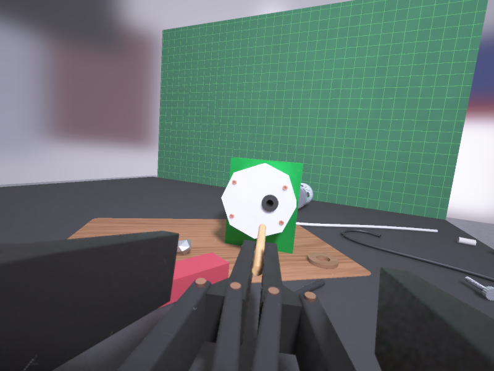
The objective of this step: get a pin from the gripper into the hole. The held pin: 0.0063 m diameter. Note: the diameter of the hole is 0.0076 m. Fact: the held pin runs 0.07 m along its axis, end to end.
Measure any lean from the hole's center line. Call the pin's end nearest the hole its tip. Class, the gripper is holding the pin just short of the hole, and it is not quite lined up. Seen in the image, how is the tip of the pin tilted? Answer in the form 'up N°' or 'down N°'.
up 4.9°
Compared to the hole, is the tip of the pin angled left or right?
Left.
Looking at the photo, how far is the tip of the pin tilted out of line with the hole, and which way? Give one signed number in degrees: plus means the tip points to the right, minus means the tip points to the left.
-5.3°
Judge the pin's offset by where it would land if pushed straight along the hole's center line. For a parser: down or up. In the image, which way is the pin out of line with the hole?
down
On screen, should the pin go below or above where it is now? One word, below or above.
above
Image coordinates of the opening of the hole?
(269,203)
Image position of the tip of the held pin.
(262,227)
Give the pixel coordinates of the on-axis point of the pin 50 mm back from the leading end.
(259,254)
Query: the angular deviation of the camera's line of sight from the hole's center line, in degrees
12.1 degrees
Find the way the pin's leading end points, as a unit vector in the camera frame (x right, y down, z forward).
[0.11, -0.20, 0.98]
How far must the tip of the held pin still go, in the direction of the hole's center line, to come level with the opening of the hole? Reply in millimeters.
Can't tell exactly when looking along the axis: roughly 26 to 52 mm. A look from the side would help.
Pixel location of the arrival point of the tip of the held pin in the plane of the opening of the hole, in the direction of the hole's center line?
(268,215)
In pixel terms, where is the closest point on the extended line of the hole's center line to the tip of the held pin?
(264,212)
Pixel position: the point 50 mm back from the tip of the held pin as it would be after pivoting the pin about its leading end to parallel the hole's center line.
(252,248)
